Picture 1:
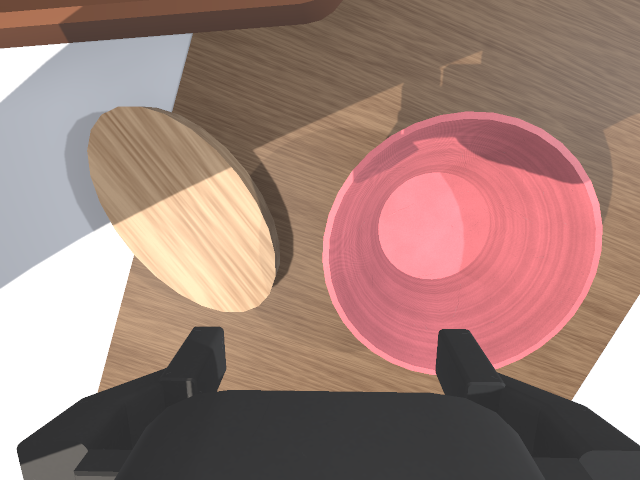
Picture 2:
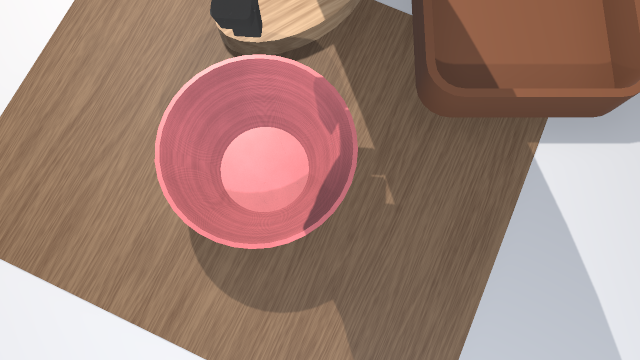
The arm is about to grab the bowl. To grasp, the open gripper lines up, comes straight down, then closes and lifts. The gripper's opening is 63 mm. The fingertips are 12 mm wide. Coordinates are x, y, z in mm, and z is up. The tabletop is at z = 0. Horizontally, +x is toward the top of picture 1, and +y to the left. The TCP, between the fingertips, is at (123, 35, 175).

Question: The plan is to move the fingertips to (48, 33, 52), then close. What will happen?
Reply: A finger hits the bowl on the way in.
